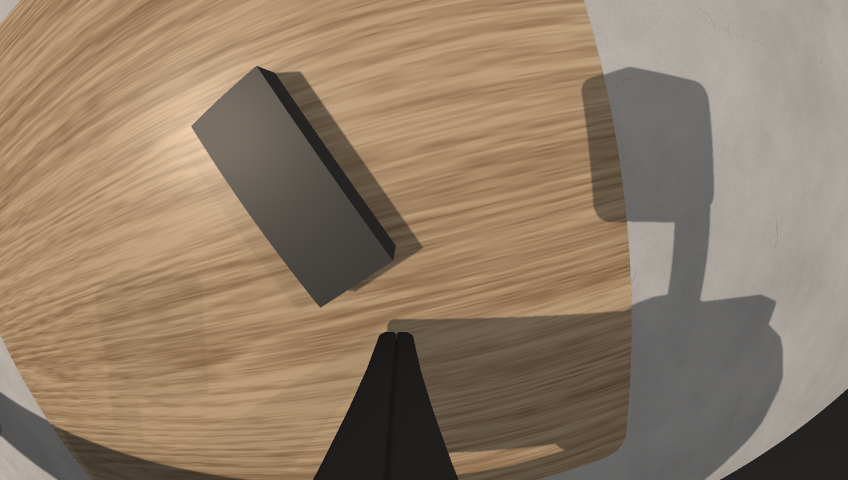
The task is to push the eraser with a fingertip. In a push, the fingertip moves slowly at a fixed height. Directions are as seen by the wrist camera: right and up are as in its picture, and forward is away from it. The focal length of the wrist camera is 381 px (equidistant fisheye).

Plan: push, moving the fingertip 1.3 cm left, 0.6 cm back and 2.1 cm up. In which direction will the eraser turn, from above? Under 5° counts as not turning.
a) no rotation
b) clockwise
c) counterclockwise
a

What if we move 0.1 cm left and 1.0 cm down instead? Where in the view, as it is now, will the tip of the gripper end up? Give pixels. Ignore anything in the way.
(395, 369)

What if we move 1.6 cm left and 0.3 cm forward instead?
(345, 333)

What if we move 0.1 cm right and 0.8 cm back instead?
(396, 344)
